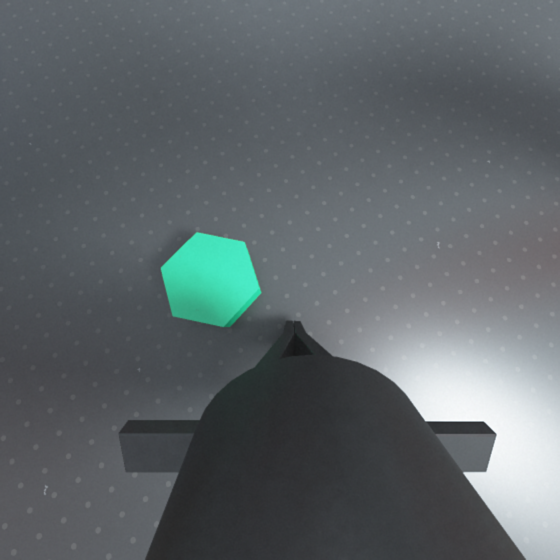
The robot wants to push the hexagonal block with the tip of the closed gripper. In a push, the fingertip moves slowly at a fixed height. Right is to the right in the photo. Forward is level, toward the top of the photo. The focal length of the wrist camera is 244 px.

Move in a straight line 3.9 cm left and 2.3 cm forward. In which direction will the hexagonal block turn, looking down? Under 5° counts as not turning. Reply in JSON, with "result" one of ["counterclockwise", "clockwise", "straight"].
{"result": "straight"}

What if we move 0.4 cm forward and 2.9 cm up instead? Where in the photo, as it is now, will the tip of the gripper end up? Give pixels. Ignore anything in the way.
(296, 326)

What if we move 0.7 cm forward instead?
(292, 321)

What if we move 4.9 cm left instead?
(216, 333)

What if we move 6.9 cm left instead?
(184, 333)
